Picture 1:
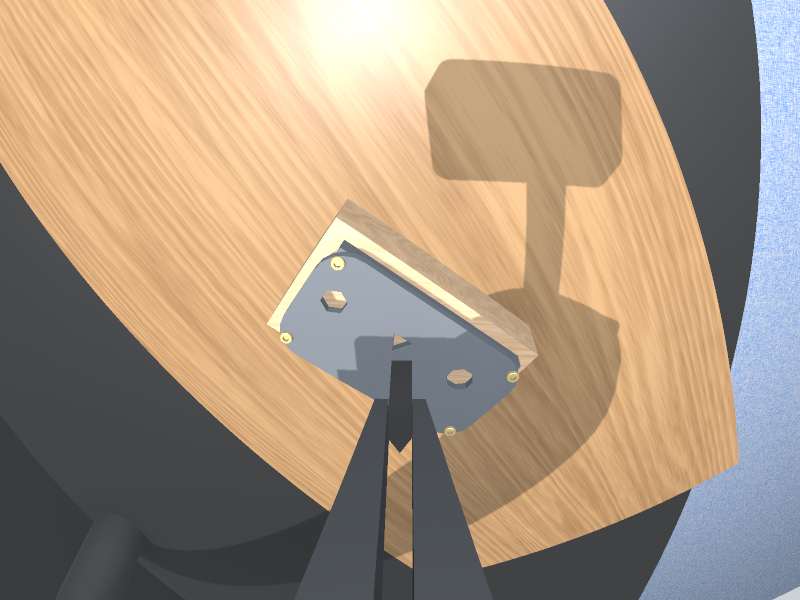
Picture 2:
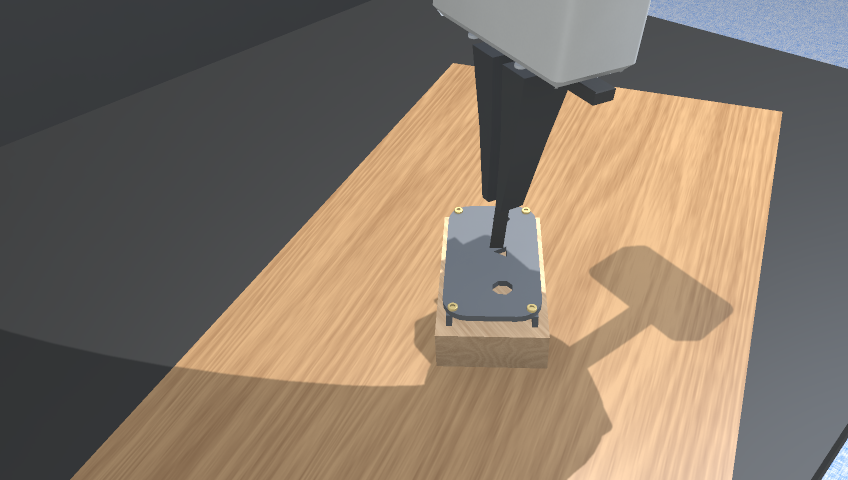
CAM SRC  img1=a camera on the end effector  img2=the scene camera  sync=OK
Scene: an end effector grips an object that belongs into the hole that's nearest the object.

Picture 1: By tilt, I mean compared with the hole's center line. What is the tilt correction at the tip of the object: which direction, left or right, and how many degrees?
Right, 2.3°
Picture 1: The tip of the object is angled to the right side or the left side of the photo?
It is angled to the left side.
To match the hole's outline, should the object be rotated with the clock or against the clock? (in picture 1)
with
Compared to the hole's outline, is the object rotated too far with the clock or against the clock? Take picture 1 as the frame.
against
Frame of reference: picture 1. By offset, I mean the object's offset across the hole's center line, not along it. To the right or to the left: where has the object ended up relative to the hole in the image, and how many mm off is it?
To the right, 1.6 mm
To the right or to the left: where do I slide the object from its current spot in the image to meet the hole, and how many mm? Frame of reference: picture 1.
To the left, 1.6 mm
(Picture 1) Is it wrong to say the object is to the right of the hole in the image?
No
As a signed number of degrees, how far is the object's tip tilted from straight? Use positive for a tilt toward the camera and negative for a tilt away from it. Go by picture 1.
-5.5°
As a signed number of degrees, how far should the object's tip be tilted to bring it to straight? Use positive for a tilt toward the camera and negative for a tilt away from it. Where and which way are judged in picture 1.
+5.5°
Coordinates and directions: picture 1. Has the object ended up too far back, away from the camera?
Yes
